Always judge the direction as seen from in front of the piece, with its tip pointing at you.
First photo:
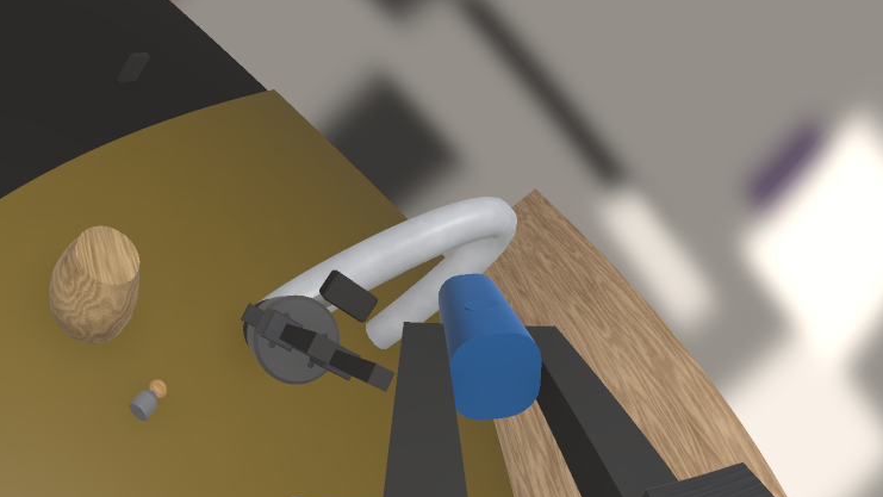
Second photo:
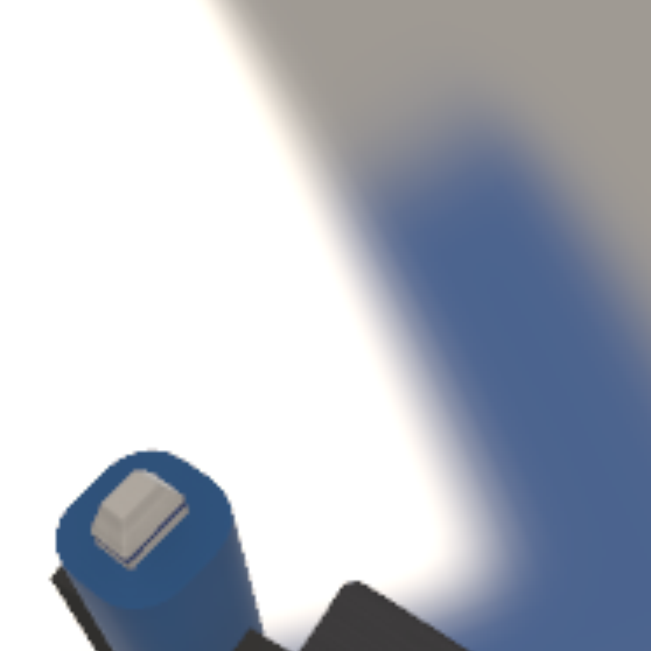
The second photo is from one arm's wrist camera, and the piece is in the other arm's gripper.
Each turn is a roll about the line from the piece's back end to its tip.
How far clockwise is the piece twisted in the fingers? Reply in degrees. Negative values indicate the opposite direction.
+8
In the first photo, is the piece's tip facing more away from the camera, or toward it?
away
